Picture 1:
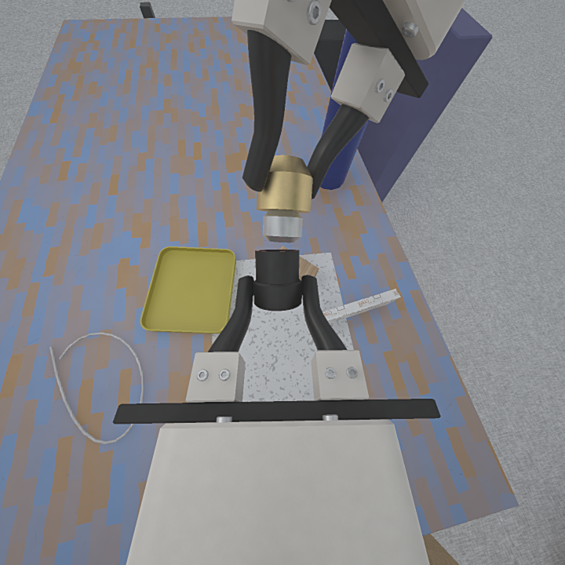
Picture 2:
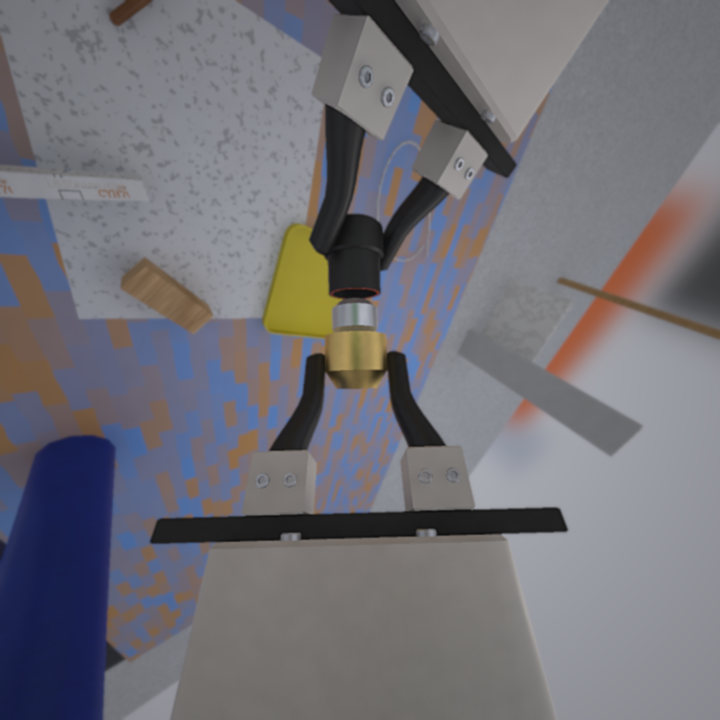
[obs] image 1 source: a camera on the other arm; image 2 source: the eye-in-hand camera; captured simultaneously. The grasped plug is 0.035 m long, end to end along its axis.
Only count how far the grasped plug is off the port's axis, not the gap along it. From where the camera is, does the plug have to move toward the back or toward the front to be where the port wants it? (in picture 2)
back
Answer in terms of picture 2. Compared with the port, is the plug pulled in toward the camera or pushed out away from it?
Pulled in
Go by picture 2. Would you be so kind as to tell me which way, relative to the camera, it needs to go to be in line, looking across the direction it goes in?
Away from the camera
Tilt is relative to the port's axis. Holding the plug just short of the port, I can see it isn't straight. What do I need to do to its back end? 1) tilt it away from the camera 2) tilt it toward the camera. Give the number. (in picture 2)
1
